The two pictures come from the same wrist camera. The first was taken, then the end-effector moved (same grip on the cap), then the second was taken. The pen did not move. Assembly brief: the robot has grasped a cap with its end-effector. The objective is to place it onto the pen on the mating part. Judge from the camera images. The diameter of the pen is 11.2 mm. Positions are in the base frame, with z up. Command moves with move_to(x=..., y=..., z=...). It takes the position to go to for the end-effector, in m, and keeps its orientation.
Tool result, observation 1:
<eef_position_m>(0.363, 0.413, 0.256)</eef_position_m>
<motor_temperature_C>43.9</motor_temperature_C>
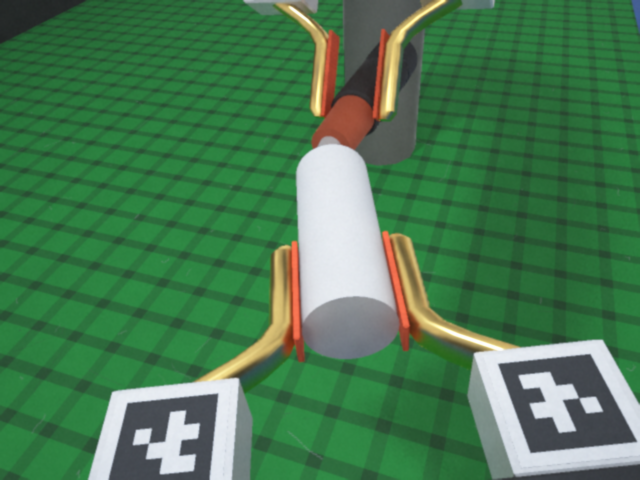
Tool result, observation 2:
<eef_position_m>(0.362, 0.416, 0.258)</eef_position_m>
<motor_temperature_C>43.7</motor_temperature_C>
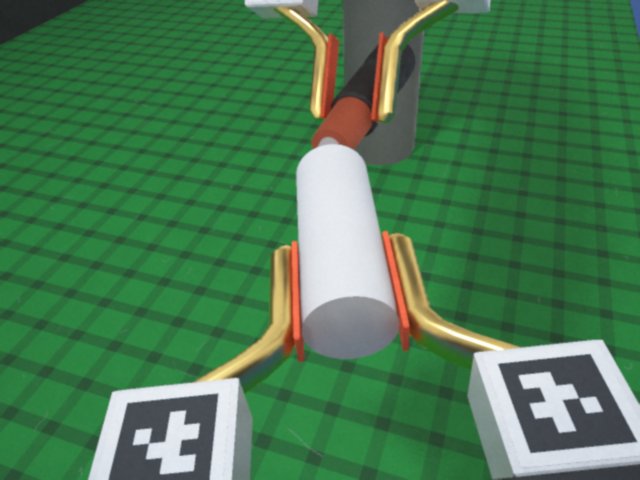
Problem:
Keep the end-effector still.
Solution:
move_to(x=0.362, y=0.416, z=0.258)
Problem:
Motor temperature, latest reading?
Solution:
43.7 C
